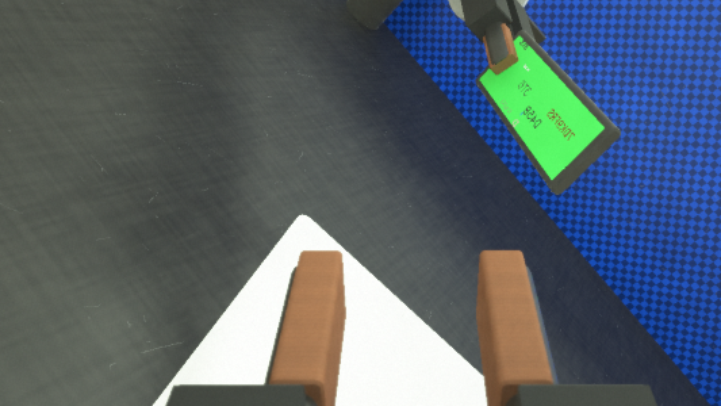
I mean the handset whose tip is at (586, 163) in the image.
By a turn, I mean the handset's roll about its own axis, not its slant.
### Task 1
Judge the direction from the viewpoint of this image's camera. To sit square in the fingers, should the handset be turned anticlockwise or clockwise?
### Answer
clockwise
